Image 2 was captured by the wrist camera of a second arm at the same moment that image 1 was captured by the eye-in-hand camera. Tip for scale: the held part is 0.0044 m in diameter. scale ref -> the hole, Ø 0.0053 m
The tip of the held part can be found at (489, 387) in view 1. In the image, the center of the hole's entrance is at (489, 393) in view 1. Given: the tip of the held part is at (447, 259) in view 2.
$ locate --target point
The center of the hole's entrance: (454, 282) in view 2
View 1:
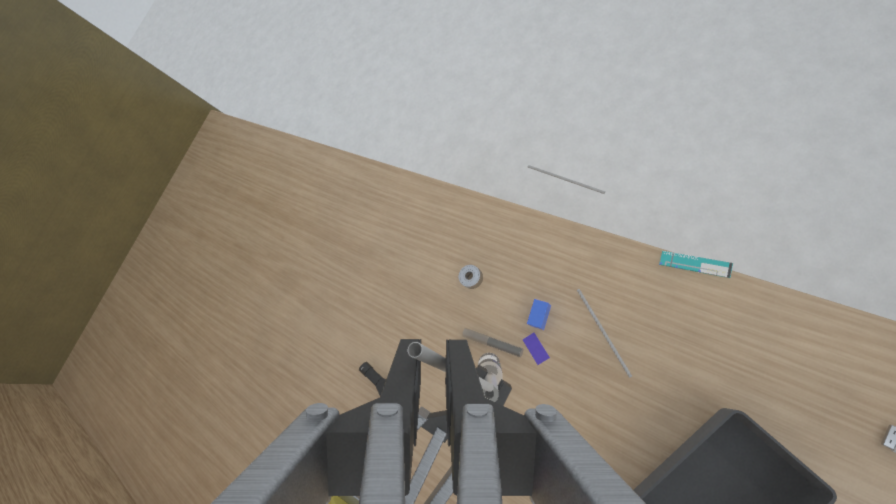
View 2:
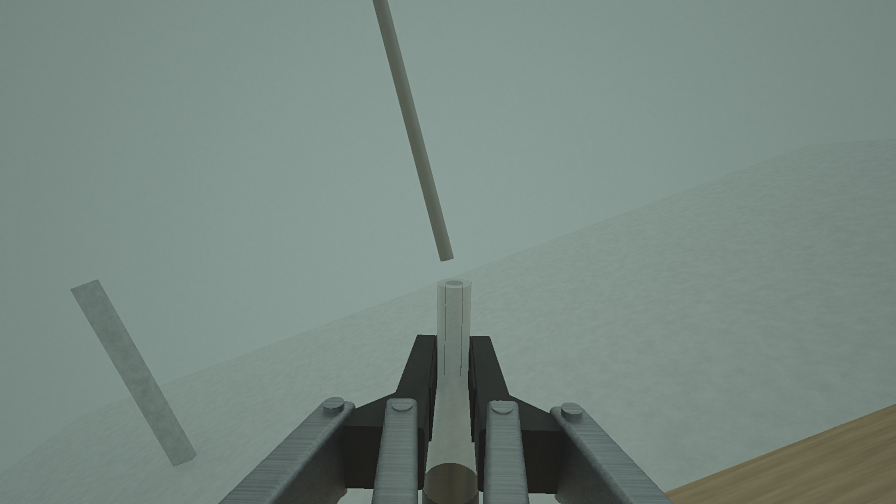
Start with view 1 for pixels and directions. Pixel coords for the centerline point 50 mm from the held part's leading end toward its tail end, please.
(471, 378)

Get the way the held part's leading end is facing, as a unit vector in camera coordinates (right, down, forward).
[0.25, 0.38, 0.89]

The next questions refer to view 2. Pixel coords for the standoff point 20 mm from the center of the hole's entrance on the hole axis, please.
(455, 217)

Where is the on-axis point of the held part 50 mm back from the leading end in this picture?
(405, 98)

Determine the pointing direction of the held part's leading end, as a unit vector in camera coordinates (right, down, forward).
[0.25, 0.97, 0.07]

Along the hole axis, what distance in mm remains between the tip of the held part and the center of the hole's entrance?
6.2 mm

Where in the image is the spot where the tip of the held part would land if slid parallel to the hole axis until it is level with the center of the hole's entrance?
(447, 279)

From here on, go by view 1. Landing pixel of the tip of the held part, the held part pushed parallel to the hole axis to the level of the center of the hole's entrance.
(489, 385)

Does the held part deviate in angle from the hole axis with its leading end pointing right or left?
Right

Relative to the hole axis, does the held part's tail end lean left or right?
Left

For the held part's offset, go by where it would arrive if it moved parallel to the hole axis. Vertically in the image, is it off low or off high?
High

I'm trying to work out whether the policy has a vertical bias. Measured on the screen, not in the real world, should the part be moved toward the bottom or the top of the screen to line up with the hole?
Bottom

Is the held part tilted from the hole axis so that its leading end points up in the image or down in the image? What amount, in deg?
Down, 14°

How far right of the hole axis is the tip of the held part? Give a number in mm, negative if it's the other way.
+0.1

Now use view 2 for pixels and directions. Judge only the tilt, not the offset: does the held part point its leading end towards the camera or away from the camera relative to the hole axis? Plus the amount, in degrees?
Towards, 8°

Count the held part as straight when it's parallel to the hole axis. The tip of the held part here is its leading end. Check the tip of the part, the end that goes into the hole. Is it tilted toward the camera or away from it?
Toward the camera
